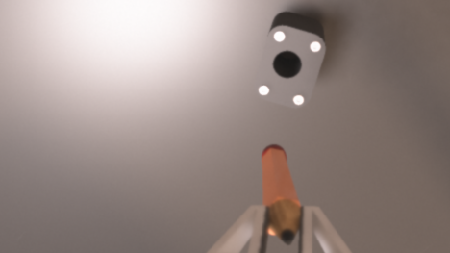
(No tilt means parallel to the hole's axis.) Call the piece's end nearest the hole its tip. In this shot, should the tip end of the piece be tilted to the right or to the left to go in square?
It should be tilted to the right.

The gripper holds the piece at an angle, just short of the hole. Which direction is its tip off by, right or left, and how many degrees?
Left, 3 degrees

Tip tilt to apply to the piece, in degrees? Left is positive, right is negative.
-3°

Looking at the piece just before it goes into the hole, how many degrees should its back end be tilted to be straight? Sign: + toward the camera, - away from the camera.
-20°

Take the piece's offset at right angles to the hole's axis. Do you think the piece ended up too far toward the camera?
No
